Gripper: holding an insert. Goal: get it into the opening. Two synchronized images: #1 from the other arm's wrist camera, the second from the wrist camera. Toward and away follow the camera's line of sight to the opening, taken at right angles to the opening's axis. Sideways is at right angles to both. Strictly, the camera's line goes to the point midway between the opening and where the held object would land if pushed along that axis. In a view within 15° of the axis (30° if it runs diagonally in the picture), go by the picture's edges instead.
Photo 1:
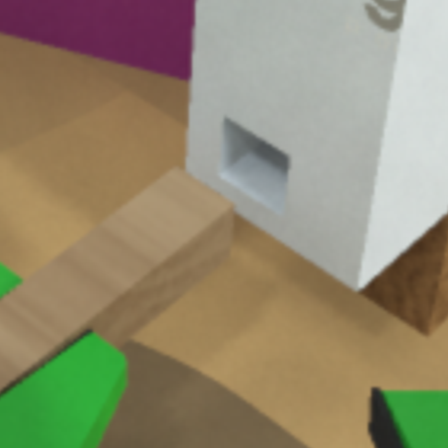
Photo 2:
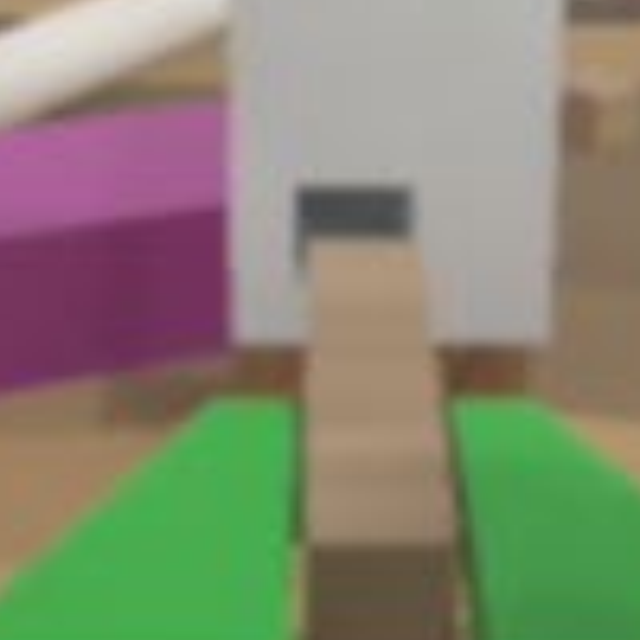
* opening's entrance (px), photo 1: [253, 166]
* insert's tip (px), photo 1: [205, 210]
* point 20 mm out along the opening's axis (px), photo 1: [159, 239]
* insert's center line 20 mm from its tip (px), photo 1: [106, 287]
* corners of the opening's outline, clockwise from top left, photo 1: [223, 115], [290, 156], [283, 217], [218, 175]
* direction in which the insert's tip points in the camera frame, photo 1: [0.71, -0.48, 0.52]
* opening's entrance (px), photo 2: [354, 241]
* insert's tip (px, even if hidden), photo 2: [363, 289]
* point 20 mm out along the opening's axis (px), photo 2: [358, 327]
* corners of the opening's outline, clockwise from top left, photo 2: [294, 185], [415, 185], [413, 297], [294, 297]
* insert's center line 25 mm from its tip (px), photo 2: [370, 416]
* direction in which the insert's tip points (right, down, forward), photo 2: [0.00, -0.30, 0.95]
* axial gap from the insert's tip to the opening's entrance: 11.3 mm
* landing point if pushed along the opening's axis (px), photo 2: [361, 243]
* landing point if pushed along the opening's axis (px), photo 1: [257, 169]
